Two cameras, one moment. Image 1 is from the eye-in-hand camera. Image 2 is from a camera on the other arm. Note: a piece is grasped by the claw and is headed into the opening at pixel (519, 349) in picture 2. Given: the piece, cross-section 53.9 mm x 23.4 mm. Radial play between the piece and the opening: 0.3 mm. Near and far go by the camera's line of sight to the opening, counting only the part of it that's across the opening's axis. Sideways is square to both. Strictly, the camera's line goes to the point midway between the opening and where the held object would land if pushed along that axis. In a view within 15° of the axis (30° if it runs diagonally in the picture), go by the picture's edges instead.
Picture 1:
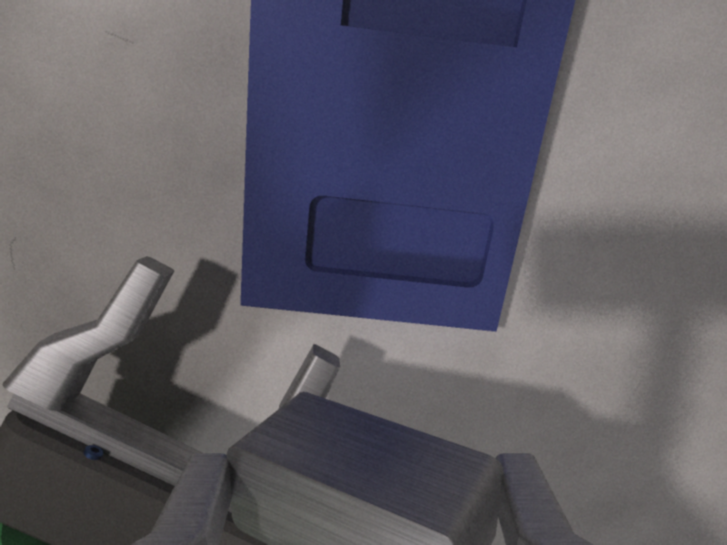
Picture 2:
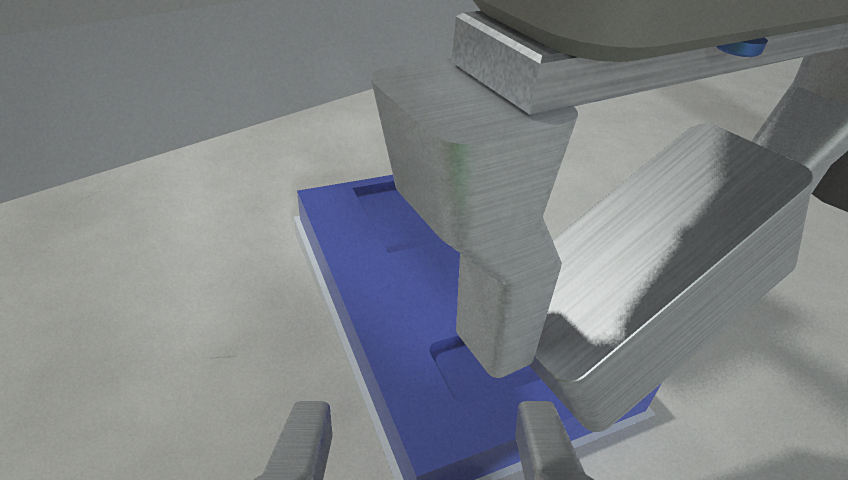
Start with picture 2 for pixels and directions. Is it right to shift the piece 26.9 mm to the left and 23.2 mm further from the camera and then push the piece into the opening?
Not yet. Swing the piece's rear end 19 degrees to the right and 24 degrees further from the camera, pivoting on its leading end. Turn it 7 degrees clockwise, as seen from its rear end. Then make that move, and push it straight in.
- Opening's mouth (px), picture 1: [398, 243]
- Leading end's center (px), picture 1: [389, 462]
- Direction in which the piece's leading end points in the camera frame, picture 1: [0.50, -0.30, 0.81]
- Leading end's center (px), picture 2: [654, 310]
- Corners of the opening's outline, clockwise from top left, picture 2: [425, 344], [567, 303], [611, 354], [458, 407]
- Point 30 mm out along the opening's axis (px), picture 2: [538, 281]
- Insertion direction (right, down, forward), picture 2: [-0.07, 0.77, 0.63]
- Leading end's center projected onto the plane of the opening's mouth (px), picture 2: [586, 447]
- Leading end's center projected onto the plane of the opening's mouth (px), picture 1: [382, 345]
